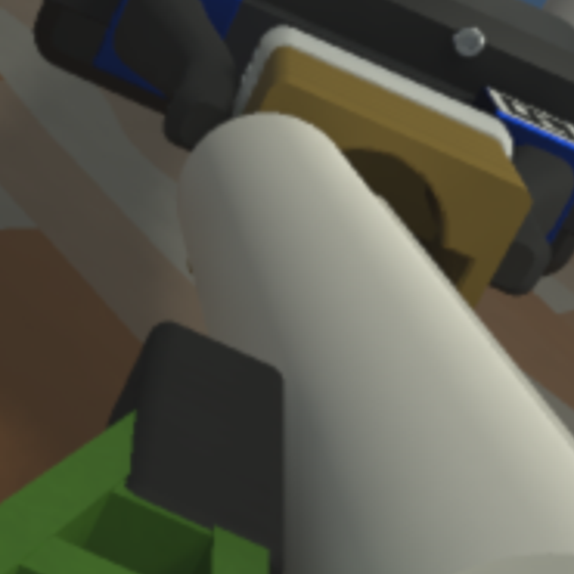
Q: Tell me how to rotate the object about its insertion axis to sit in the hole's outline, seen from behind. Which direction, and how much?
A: Clockwise, 12 degrees

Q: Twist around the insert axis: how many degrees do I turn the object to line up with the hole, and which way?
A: 12°, clockwise

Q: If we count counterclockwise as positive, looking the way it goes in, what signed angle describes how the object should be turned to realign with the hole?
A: -12°

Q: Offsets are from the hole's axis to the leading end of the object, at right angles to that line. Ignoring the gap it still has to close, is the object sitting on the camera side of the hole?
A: Yes

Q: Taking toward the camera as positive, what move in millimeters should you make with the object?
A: -6.1 mm

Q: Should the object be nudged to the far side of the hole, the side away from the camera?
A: Yes

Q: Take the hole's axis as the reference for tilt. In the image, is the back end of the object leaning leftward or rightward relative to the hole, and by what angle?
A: Rightward, 9°

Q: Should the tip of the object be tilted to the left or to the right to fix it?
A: The tip should be tilted to the right.

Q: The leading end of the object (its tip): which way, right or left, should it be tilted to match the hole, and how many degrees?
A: Right, 9°

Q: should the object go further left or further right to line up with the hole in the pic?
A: further right

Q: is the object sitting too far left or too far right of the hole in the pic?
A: too far left
